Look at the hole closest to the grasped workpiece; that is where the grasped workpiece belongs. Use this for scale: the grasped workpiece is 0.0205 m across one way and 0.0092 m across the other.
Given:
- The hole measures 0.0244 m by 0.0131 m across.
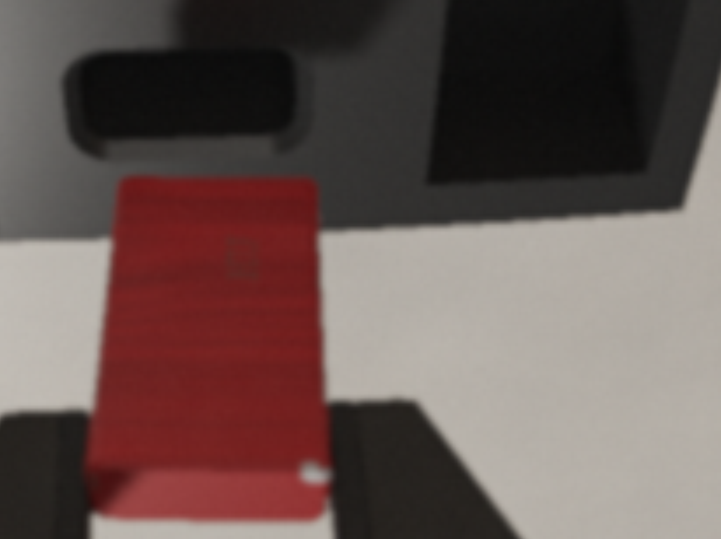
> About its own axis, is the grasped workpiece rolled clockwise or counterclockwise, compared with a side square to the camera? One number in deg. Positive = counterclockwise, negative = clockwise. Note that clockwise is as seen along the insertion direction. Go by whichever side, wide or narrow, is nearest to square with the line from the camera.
2
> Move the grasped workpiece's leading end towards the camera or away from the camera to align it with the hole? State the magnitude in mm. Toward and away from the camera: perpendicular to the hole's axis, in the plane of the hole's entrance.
Towards, 1.4 mm
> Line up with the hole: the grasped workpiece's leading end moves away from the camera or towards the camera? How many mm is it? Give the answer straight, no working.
Towards, 1.4 mm
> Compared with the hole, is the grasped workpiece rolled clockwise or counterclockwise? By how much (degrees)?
0°
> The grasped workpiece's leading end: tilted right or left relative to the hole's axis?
Right
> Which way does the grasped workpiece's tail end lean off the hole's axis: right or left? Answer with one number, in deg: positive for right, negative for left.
-3
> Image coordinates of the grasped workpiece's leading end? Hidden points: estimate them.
[217, 205]
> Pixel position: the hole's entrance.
[188, 105]
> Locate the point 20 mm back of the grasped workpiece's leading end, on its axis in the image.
[212, 356]
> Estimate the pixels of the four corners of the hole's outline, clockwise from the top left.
[74, 62], [299, 55], [296, 144], [84, 152]
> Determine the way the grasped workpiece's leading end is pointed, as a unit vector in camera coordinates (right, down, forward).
[0.05, -0.60, 0.80]
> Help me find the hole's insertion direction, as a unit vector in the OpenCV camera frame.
[-0.01, -0.60, 0.80]
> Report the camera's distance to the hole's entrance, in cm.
14.4 cm
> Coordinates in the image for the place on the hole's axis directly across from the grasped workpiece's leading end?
[191, 196]
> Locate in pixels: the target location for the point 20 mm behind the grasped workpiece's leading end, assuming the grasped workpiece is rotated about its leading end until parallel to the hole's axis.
[224, 356]
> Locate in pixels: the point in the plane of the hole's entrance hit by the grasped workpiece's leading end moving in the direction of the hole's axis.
[213, 114]
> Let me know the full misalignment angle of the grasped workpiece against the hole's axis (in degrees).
3°
